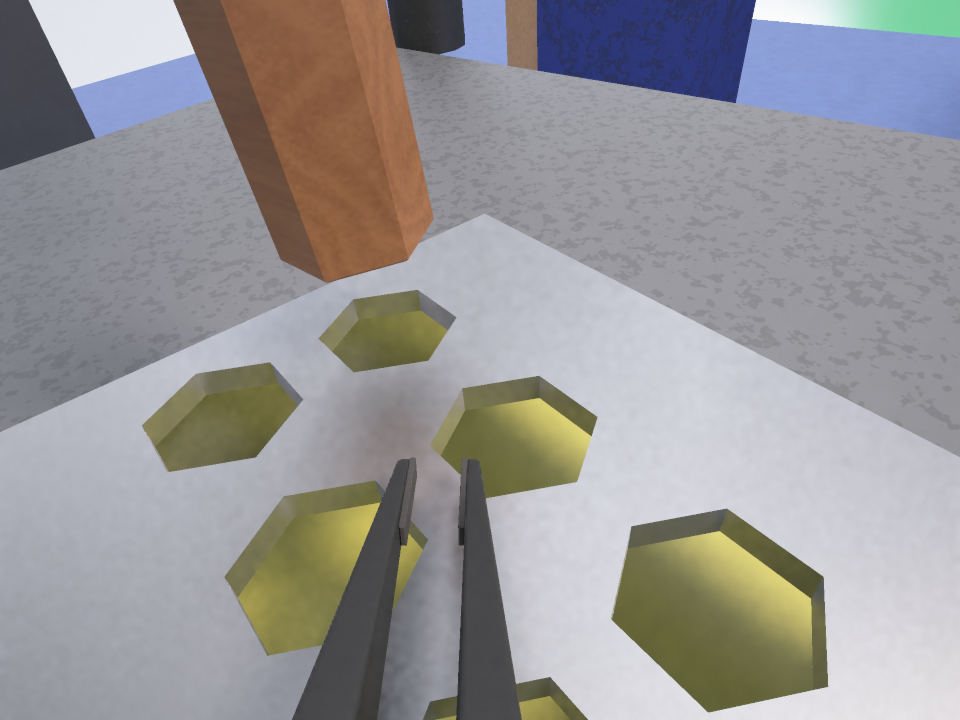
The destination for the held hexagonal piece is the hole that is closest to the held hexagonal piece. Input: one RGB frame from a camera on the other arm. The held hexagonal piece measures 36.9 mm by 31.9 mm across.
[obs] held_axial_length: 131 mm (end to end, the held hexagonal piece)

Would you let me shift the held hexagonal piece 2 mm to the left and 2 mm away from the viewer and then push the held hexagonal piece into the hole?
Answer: Not yet. That move goes the wrong way. Tilt the held hexagonal piece's upper end 4 deg to the right and 3 deg toward the viewer, pivoting on its tip. Turn it 7 deg clockwise, as seen from its upper end. Shift the held hexagonal piece 2 mm to the right and 2 mm away from the viewer. Then slide it straight in.
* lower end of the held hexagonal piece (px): [359, 241]
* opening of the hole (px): [388, 327]
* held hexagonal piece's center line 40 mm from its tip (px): [302, 59]
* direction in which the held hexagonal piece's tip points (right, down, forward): [0.15, 0.76, 0.63]
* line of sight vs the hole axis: 54 deg
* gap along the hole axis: 27 mm
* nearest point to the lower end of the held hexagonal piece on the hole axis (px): [368, 236]
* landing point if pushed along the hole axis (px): [380, 333]
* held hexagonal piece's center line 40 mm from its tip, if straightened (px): [317, 58]
